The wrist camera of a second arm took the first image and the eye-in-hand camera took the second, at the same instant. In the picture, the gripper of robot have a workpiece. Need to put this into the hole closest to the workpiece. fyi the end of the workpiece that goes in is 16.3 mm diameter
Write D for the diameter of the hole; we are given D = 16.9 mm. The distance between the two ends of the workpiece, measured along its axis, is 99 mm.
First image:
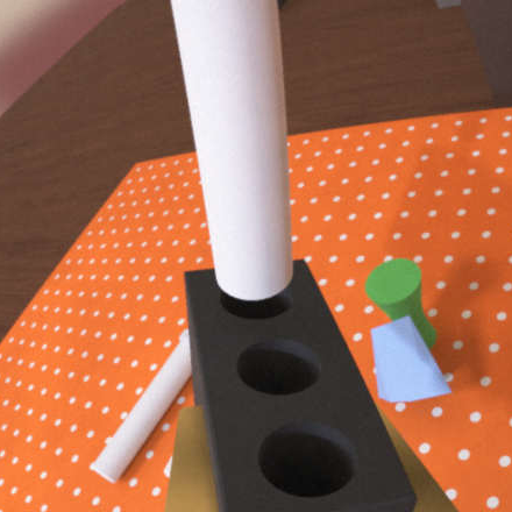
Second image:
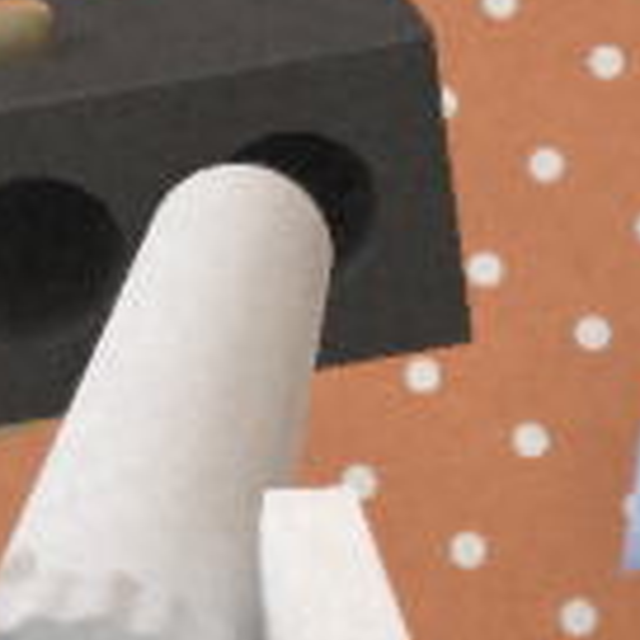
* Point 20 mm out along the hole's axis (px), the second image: [324, 295]
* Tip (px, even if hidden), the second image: [240, 250]
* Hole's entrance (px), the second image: [292, 218]
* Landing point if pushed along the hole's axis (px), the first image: [254, 313]
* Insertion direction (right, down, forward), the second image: [-0.08, -0.25, 0.96]
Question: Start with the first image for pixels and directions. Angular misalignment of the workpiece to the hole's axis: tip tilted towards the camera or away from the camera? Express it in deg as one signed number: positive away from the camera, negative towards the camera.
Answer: +11
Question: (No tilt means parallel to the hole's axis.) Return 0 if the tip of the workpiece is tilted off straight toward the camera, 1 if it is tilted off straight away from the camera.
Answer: 1
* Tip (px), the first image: [254, 275]
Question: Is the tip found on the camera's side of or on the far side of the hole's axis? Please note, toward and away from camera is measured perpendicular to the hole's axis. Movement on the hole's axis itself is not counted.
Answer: Camera's side
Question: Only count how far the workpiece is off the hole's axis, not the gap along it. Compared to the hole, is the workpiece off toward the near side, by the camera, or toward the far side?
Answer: Toward the near side, 6.1 mm.
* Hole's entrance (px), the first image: [256, 297]
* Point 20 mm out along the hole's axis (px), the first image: [255, 220]
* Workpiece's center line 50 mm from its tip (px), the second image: [180, 452]
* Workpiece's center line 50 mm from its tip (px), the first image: [231, 53]
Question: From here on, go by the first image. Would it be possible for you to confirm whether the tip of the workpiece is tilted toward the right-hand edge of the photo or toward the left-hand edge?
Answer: It is tilted toward the right-hand edge.
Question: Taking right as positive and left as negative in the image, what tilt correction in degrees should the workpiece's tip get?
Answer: -3°
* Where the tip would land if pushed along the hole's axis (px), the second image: [228, 214]
